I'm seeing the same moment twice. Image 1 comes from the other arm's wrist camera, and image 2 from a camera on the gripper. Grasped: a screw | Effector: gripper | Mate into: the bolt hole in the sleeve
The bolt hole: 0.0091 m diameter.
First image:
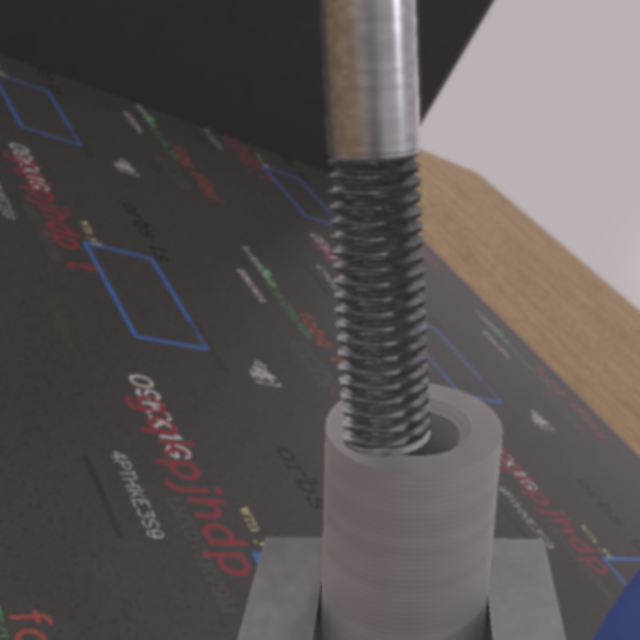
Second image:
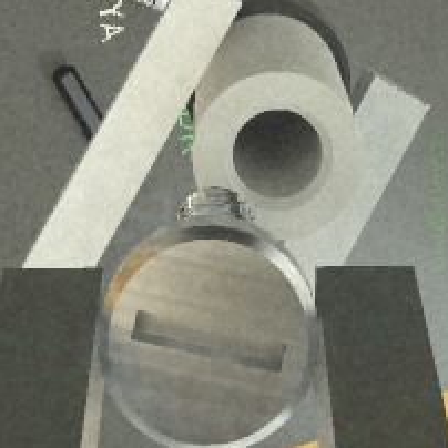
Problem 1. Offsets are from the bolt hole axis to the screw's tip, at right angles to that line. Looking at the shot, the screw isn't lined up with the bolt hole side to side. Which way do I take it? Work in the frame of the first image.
Right
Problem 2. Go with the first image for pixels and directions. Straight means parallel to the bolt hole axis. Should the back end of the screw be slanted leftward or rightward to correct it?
It should be slanted rightward.
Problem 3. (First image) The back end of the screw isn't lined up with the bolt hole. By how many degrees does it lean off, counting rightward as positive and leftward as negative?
-5°
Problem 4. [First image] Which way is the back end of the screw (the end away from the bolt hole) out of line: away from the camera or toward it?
Away from the camera
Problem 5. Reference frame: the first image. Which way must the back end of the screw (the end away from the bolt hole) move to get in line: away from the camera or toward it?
Toward it
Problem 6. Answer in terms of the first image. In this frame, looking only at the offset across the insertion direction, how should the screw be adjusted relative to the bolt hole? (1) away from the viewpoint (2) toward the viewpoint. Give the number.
1
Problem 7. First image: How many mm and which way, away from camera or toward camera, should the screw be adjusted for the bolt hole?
8.3 mm away from the camera.
